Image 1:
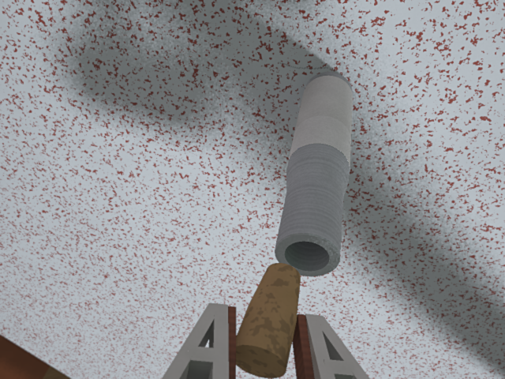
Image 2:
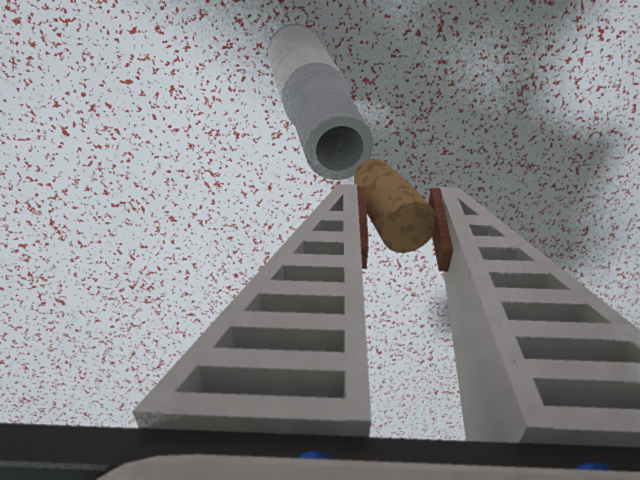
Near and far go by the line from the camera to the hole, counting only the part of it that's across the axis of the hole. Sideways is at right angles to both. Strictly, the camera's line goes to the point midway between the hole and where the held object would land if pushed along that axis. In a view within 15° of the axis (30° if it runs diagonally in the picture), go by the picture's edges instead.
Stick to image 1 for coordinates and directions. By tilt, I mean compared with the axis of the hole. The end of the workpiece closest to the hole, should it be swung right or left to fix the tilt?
It should be swung left.
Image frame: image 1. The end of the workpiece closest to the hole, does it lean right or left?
It leans right.
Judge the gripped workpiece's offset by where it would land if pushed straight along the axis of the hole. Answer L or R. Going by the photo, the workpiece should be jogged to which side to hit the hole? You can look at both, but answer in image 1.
R
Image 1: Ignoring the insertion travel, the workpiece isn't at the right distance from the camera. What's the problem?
It's too close to the camera.
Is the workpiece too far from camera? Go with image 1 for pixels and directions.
No
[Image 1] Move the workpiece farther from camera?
Yes
